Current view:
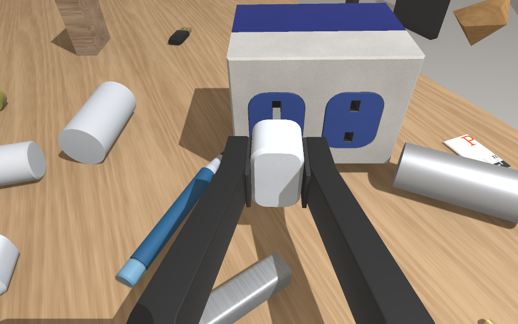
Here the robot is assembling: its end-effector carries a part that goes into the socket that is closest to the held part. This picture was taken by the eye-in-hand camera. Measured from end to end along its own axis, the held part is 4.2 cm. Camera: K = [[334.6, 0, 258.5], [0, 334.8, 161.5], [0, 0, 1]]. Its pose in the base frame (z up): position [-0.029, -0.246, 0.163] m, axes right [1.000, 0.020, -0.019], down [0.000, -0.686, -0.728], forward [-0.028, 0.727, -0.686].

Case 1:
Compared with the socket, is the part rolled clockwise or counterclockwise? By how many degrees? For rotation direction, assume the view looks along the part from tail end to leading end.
1° clockwise

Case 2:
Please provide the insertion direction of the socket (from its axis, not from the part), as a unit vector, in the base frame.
[0.00, 1.00, 0.00]
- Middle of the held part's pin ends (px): (275, 128)
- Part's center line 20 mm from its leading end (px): (276, 151)
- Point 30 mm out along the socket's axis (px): (277, 157)
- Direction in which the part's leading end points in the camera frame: [0.03, -0.68, 0.74]
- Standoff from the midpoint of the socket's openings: 6.6 mm
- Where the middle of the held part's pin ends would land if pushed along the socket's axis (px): (275, 121)
